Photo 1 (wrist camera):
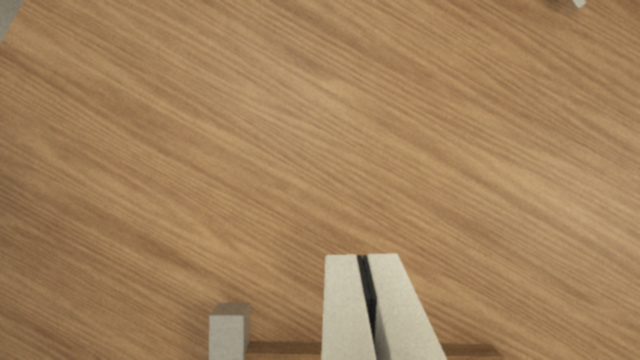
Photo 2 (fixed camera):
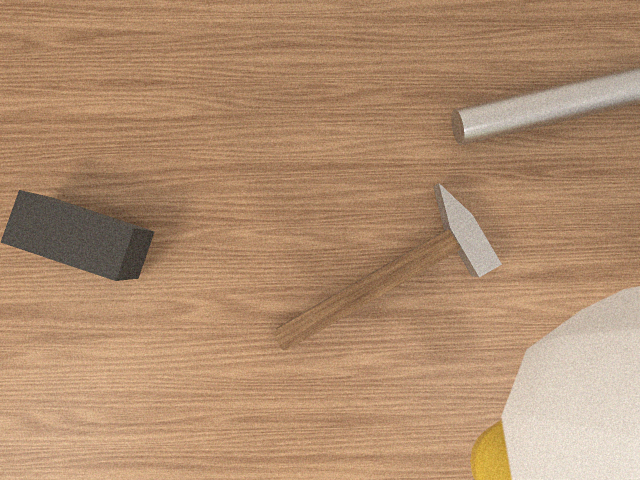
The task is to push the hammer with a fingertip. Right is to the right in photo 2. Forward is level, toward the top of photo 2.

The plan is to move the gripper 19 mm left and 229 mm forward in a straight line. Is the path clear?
Yes.
